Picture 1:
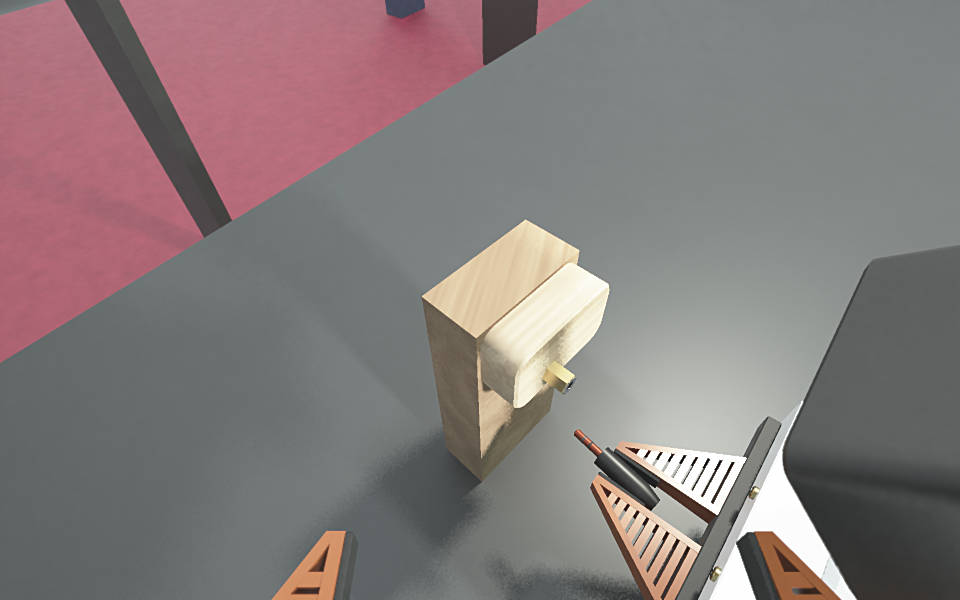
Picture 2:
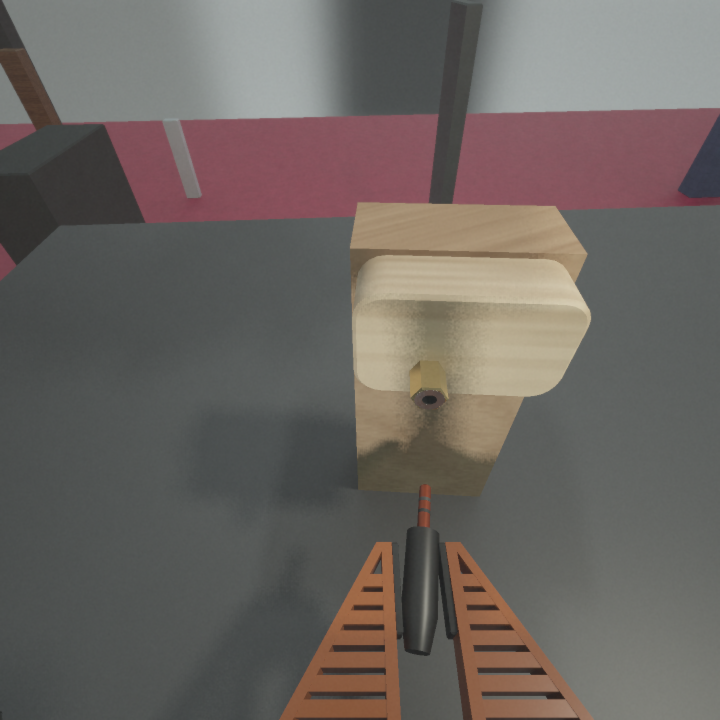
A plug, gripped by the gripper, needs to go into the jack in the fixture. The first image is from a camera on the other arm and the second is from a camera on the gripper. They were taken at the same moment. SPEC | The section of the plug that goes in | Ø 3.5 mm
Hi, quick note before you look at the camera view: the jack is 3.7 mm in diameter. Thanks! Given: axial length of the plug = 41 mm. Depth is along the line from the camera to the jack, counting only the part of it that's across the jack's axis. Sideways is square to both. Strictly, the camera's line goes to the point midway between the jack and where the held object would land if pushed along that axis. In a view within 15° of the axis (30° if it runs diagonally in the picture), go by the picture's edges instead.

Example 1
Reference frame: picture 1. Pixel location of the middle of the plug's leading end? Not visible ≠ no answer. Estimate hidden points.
(575, 431)
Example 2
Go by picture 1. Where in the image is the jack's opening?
(569, 385)
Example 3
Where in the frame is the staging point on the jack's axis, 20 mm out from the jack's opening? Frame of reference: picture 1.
(614, 418)
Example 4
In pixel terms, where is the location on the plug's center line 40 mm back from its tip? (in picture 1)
(653, 504)
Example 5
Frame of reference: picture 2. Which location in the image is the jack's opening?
(429, 399)
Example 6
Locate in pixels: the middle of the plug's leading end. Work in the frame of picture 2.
(425, 486)
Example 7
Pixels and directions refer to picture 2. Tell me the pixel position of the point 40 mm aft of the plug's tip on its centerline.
(417, 648)
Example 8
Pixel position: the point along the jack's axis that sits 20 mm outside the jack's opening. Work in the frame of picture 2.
(434, 471)
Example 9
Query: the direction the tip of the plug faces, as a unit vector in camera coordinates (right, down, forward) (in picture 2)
[0.16, -0.70, 0.70]
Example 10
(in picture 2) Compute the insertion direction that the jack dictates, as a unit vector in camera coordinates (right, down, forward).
[0.06, -0.70, 0.71]
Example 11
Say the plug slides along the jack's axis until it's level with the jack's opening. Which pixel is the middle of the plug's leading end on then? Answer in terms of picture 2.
(424, 466)
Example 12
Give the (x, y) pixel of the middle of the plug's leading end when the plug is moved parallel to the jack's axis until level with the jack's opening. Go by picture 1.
(563, 422)
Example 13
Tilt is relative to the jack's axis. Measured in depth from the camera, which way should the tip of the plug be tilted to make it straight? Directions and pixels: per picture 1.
Toward the camera
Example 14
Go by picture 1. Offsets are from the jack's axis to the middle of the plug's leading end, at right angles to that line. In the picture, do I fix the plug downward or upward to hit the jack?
Fix it upward in the picture.
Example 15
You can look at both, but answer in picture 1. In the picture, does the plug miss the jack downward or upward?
It misses downward in the picture.
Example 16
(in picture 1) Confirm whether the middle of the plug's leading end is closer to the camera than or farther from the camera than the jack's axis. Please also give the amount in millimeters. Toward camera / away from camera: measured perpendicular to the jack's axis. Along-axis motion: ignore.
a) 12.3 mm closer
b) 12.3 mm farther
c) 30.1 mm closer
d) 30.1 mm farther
d
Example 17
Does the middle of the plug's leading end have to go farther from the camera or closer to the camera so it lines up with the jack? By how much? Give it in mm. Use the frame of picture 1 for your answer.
closer, 30.1 mm
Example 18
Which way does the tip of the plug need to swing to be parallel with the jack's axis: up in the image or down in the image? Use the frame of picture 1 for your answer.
down
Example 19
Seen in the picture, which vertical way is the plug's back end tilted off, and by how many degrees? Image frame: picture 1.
Down, 5°
